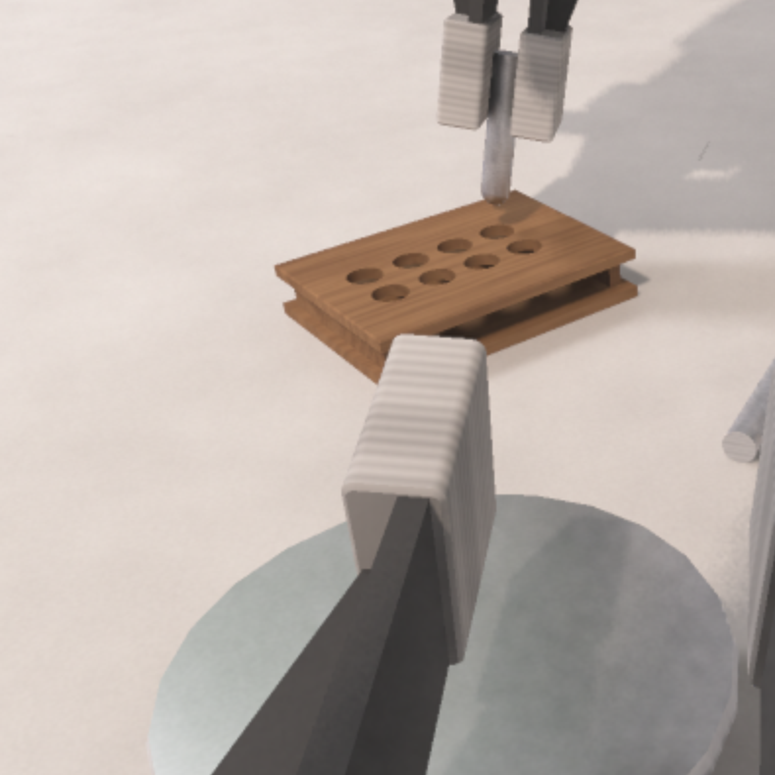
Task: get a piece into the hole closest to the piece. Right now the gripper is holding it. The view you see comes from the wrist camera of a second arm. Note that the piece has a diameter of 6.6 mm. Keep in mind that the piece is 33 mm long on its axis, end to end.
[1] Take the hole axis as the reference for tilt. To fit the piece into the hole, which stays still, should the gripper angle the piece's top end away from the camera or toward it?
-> Angle the top end 6 degrees toward the camera.
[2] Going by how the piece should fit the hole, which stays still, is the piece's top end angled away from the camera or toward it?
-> The top end is angled 6 degrees away from the camera.
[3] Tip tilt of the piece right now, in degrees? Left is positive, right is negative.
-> +12°
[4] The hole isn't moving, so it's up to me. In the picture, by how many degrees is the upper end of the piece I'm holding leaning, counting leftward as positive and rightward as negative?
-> -12°
